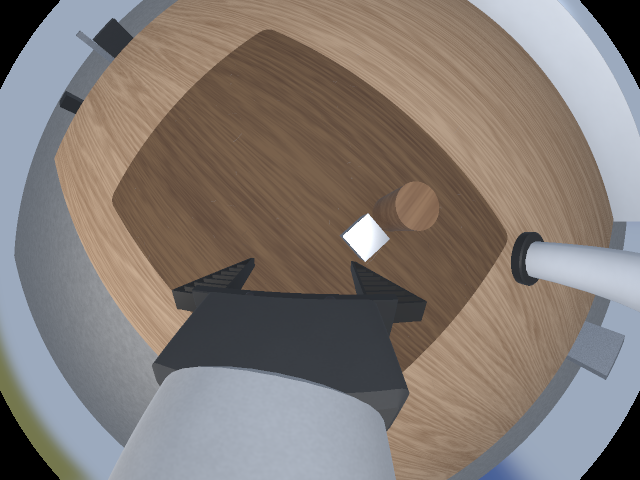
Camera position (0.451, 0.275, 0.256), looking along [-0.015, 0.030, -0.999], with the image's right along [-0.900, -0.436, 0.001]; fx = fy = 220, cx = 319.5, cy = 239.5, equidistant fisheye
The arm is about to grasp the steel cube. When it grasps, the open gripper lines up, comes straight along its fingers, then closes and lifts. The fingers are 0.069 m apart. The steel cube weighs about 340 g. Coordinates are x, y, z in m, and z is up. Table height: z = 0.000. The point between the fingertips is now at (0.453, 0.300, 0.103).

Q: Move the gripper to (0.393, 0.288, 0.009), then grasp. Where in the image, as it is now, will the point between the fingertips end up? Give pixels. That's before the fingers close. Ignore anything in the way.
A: (360, 265)

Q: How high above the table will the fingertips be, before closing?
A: 0.009 m

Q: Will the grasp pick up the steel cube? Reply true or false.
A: false

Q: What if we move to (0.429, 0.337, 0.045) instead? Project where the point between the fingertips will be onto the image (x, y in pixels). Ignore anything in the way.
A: (312, 298)

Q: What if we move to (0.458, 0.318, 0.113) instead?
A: (282, 286)
